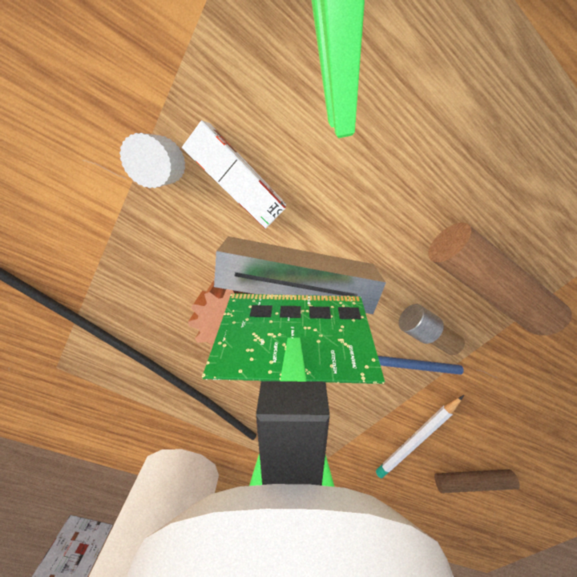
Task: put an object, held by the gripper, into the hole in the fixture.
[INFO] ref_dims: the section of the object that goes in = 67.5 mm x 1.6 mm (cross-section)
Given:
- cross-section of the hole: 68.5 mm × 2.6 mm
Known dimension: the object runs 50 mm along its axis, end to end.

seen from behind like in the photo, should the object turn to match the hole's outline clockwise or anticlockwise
clockwise
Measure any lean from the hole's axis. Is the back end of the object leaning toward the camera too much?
No
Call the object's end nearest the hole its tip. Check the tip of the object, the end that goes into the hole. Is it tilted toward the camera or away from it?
Toward the camera
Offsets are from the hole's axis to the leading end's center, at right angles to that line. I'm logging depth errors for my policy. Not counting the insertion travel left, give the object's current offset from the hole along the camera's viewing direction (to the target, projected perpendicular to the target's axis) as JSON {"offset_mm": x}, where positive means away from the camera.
{"offset_mm": 1.8}
